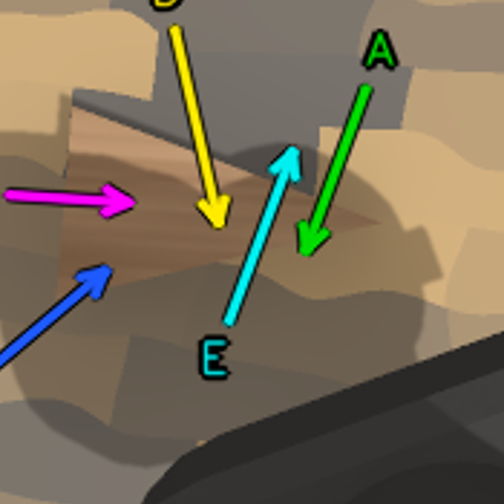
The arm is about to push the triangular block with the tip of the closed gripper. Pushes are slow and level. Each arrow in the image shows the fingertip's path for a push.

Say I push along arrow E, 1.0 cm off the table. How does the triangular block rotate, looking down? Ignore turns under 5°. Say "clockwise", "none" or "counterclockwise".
counterclockwise
